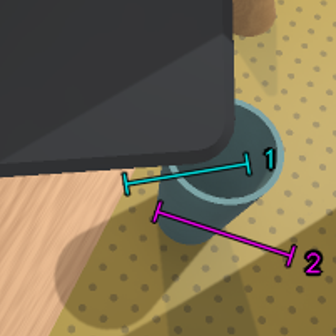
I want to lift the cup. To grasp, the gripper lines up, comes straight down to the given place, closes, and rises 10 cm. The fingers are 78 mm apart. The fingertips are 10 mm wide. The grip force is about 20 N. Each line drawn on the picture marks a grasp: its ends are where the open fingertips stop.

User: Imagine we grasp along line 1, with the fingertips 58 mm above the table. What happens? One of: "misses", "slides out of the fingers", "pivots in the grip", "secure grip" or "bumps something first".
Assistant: bumps something first
